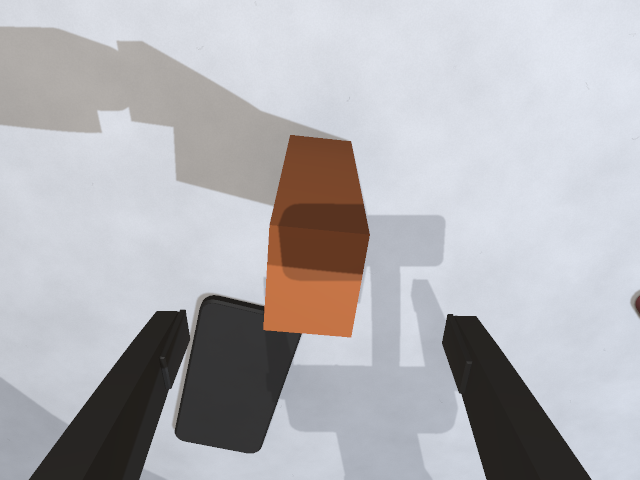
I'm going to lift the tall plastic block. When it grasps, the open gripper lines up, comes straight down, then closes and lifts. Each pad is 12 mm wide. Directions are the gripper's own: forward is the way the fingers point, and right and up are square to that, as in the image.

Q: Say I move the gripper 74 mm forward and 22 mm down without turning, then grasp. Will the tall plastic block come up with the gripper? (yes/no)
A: yes

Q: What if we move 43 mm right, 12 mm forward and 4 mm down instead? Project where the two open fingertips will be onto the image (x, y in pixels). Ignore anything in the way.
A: [329, 311] and [563, 315]

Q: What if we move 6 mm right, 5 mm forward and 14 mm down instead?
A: [216, 348] and [453, 351]

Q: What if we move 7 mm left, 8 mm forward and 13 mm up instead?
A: [168, 273] and [423, 277]

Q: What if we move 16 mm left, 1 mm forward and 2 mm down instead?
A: [139, 326] and [391, 330]
